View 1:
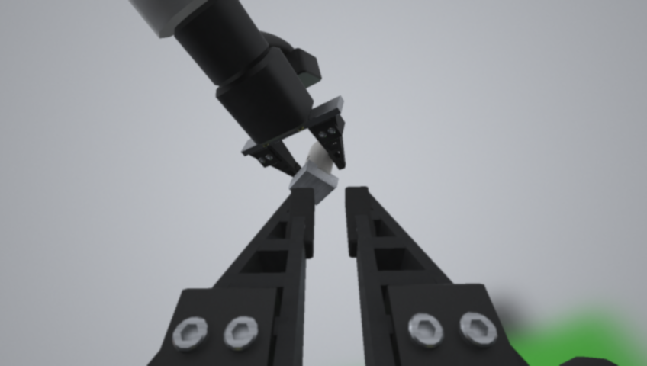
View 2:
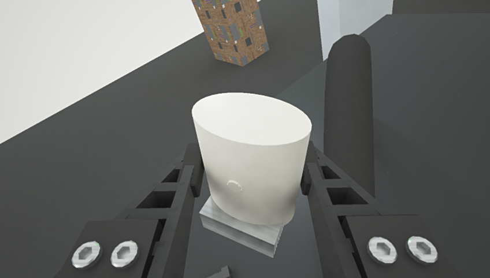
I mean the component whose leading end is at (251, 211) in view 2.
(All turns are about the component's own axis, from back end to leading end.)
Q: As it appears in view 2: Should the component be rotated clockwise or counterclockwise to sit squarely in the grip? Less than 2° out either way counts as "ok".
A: Counterclockwise

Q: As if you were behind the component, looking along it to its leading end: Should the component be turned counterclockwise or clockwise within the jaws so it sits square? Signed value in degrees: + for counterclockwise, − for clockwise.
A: +25

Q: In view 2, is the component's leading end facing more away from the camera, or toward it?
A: Away
